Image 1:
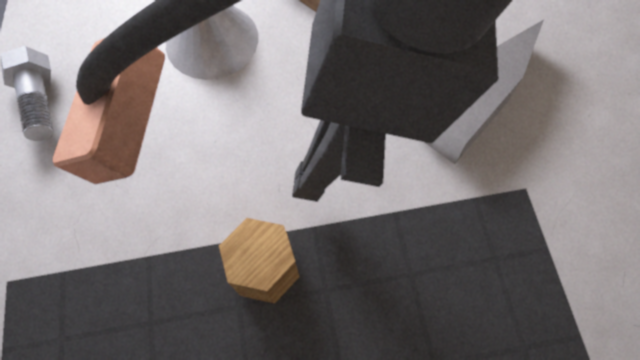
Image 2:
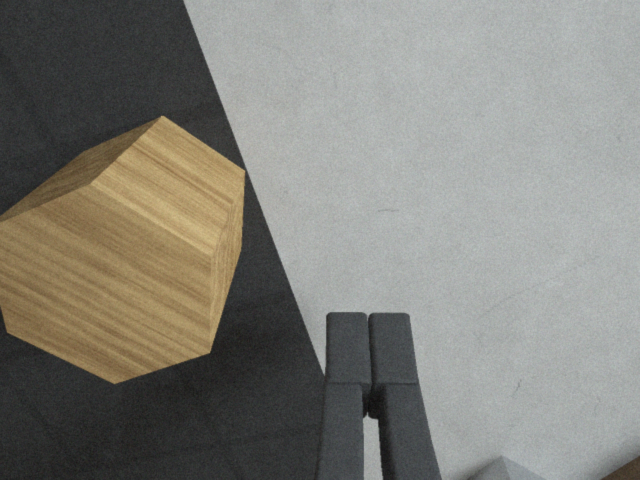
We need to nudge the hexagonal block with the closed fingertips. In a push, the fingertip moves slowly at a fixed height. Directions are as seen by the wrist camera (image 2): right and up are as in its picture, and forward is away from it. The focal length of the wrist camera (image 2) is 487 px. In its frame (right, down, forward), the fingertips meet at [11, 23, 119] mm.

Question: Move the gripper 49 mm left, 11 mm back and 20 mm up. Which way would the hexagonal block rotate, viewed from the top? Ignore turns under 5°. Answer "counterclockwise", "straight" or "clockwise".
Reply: straight
